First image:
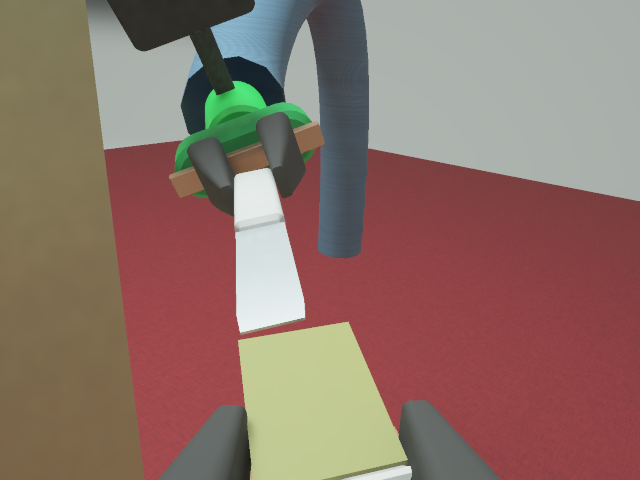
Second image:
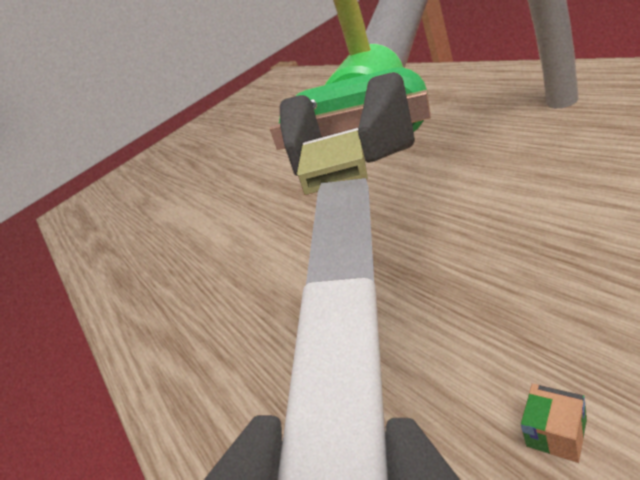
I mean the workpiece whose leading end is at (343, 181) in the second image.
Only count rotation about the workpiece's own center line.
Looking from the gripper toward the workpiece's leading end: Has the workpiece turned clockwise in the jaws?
No

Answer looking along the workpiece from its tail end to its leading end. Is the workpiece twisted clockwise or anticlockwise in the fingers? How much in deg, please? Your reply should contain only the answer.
Anticlockwise, 8°
